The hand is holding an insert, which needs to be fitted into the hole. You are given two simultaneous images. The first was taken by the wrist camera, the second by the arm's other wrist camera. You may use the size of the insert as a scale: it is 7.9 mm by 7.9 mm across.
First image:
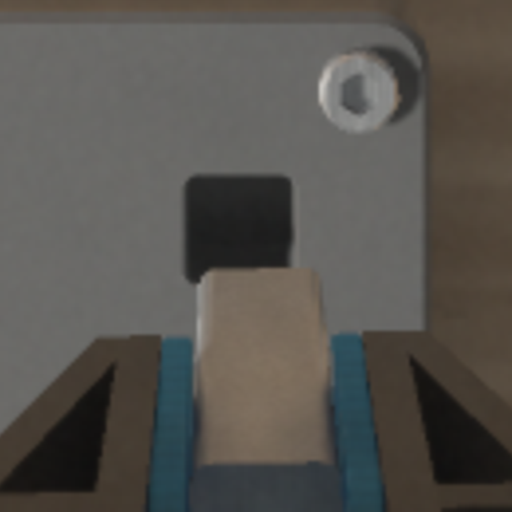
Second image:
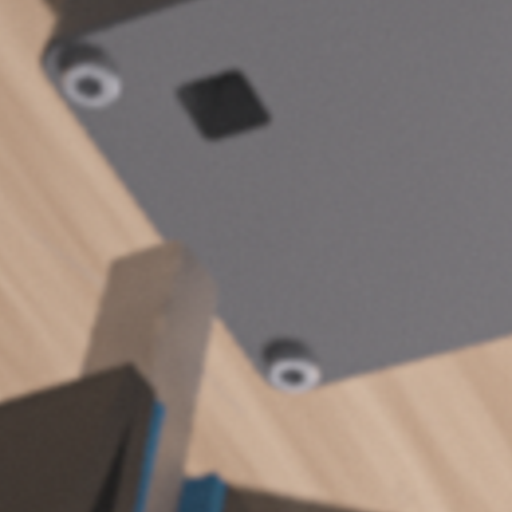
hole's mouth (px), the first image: [240, 230]
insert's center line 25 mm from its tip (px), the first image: [265, 503]
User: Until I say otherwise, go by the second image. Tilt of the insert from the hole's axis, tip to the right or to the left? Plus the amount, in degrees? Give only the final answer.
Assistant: 0°
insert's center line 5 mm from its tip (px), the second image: [154, 323]
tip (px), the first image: [261, 330]
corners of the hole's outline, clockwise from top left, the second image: [169, 89], [238, 66], [274, 122], [206, 143]
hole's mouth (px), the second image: [222, 106]
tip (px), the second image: [164, 277]
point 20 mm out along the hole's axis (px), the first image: [240, 331]
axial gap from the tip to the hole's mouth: 22.9 mm
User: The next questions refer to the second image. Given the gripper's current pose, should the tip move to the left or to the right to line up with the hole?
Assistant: right
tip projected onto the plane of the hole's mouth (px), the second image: [206, 99]
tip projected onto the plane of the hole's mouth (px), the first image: [258, 215]
